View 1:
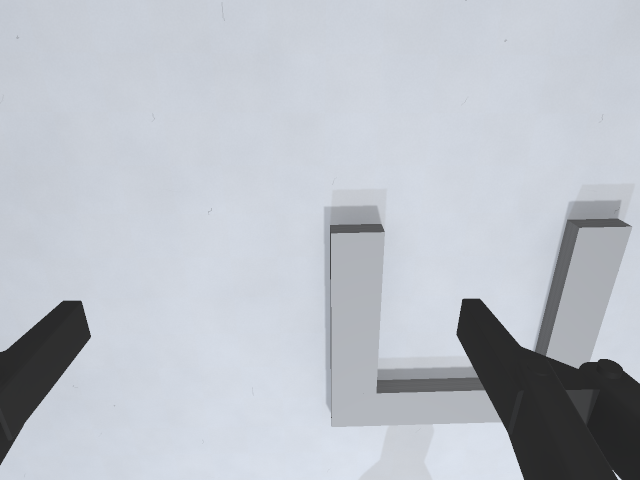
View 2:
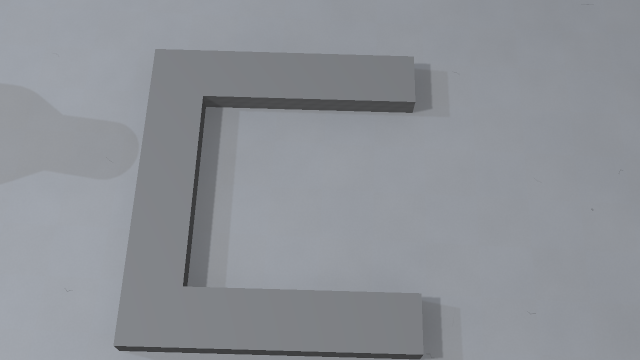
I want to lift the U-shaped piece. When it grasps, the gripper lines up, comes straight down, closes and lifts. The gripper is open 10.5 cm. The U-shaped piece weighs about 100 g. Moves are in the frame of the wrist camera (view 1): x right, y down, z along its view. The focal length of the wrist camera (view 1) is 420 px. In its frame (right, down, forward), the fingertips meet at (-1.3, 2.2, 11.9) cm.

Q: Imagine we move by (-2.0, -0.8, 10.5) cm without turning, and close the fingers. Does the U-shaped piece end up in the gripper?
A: No.

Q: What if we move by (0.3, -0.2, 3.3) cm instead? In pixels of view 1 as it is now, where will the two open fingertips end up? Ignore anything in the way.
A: (147, 296) and (438, 295)

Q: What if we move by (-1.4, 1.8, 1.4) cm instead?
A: (67, 368) and (401, 365)

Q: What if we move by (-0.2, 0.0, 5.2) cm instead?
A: (153, 295) and (412, 293)

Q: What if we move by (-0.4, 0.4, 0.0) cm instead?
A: (71, 332) and (444, 330)

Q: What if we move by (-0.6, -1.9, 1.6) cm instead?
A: (96, 249) and (424, 248)
